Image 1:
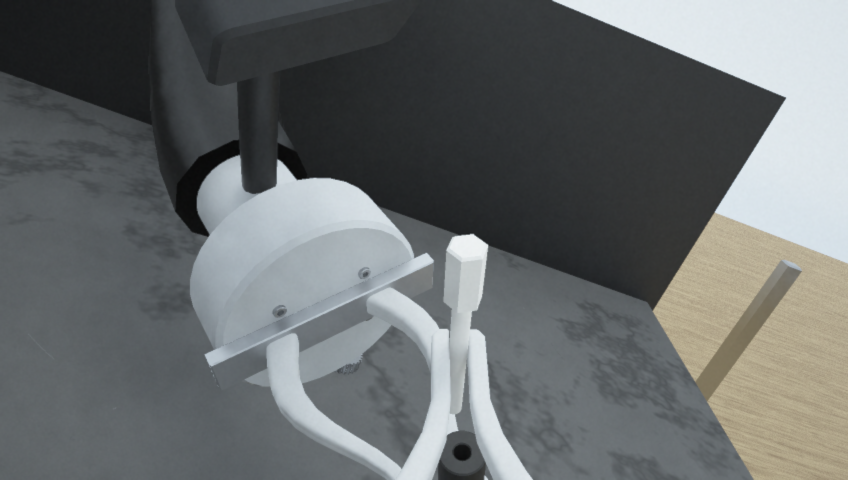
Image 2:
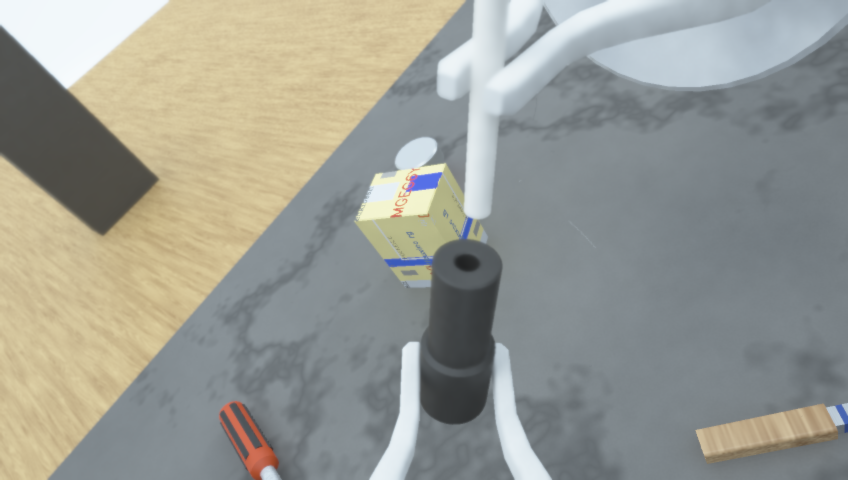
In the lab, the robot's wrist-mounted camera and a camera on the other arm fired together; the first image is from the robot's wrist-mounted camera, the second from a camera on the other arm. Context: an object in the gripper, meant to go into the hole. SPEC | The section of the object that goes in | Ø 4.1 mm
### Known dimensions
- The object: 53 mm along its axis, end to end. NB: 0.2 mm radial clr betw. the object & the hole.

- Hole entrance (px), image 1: (462, 451)
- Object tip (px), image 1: (453, 407)
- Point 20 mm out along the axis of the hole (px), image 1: (463, 408)
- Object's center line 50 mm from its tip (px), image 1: (466, 258)
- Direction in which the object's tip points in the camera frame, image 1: [-0.02, 0.74, 0.67]
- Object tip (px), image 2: (477, 210)
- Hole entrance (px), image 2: (467, 261)
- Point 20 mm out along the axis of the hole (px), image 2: (477, 171)
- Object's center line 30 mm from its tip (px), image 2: (490, 21)
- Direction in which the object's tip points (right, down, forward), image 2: [0.01, 0.73, 0.68]
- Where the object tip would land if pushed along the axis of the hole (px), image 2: (469, 278)
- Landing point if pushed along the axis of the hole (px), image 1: (452, 440)
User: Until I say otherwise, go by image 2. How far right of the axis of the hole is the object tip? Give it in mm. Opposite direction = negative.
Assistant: 0.7
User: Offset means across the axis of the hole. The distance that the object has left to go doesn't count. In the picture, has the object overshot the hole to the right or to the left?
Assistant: It has overshot to the right.
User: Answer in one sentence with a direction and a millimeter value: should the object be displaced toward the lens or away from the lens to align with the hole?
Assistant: It should be displaced 4.0 mm away from the lens.
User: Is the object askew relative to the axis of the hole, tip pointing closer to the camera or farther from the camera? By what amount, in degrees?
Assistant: Closer, 1 degree
